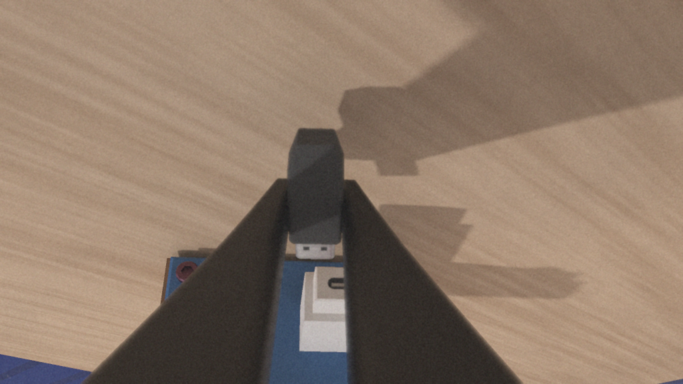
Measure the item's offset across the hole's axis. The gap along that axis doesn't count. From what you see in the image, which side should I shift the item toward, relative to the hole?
The right
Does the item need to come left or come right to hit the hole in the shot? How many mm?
Right, 8 mm
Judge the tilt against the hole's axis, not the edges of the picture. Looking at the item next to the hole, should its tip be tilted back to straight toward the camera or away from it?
Its tip should be tilted back away from the camera.
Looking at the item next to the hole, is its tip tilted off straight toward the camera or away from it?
Its tip is tilted off toward the camera.
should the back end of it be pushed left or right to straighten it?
right
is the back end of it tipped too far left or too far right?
left
